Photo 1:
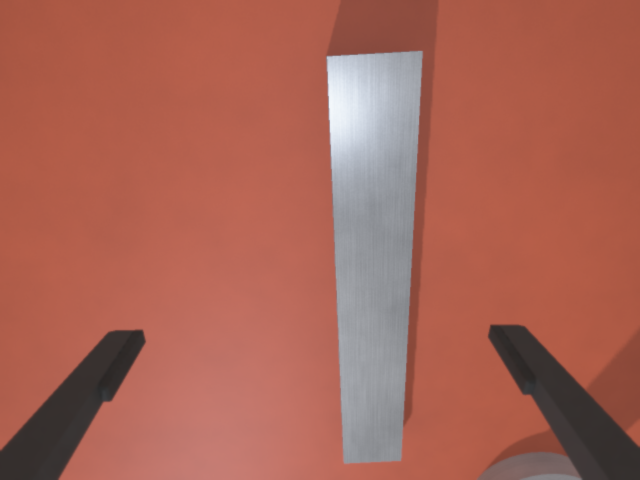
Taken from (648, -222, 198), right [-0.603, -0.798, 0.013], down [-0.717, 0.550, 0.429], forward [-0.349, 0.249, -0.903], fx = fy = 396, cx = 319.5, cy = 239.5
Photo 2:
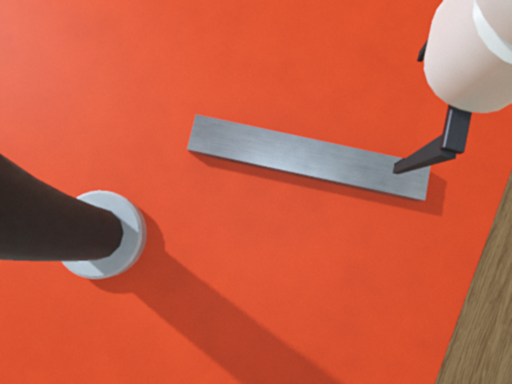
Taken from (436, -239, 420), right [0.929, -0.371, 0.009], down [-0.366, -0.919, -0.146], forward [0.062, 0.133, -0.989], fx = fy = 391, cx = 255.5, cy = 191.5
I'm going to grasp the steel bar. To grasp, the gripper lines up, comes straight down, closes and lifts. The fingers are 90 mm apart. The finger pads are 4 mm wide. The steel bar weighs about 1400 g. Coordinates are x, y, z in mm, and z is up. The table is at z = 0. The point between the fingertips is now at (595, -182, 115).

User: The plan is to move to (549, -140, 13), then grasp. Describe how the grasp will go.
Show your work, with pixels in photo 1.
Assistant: Open fingertips: (225, 306) and (386, 304)
Their height above the table: 13 mm
Way in: a finger hits the steel bar at (390, 304).
Answer: A finger hits the steel bar on the way in.

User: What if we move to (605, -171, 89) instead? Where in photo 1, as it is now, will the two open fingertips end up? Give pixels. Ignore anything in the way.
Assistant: (128, 281) and (410, 277)

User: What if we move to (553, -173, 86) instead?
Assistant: (243, 368) and (485, 364)

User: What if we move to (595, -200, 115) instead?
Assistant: (194, 299) and (552, 294)

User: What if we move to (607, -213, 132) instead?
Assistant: (172, 271) and (639, 265)
